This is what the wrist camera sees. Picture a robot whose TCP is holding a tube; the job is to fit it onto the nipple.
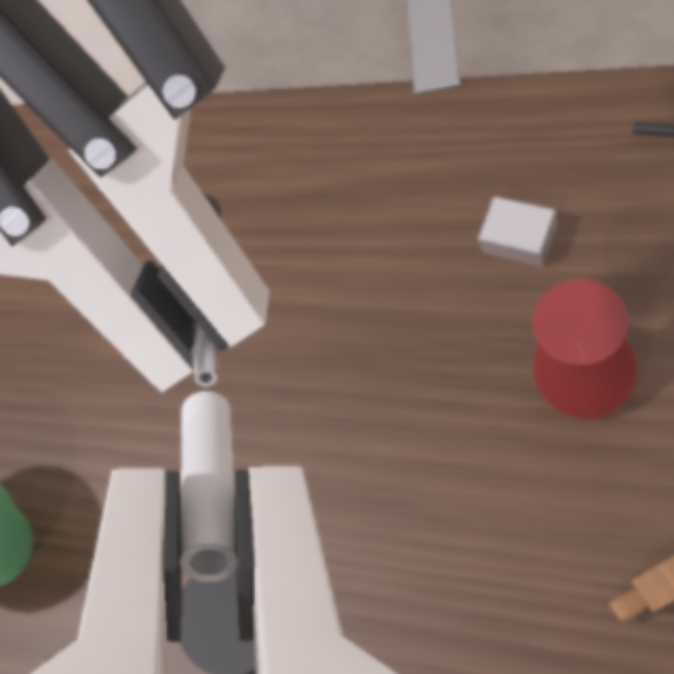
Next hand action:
It's lined up and straight, so slide it straight on.
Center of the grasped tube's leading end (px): (206, 409)
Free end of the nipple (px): (205, 377)
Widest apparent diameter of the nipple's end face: 22 px
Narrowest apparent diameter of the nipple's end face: 17 px
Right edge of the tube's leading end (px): (230, 408)
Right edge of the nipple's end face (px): (216, 377)
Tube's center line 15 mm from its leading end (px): (207, 479)
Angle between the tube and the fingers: 0°
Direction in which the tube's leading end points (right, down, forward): [0.00, -0.56, 0.83]
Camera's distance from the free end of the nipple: 15.6 cm
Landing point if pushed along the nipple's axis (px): (205, 377)
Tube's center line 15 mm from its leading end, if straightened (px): (207, 479)
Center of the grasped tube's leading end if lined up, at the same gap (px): (206, 409)
